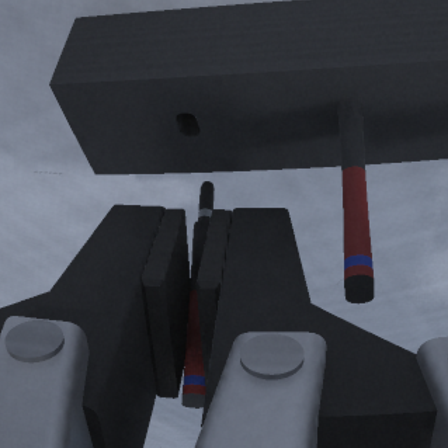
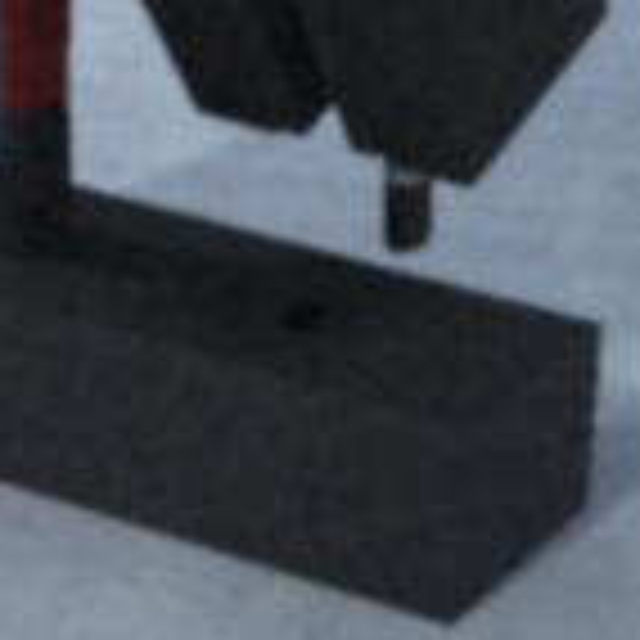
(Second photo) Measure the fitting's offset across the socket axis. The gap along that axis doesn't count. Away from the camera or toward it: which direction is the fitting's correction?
Toward the camera.
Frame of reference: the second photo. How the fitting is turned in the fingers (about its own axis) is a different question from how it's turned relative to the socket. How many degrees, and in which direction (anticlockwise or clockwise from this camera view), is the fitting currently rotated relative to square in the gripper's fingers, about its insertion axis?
9°, clockwise
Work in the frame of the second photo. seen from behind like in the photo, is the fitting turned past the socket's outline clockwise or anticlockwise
clockwise
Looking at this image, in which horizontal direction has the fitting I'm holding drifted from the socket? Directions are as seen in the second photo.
To the right.
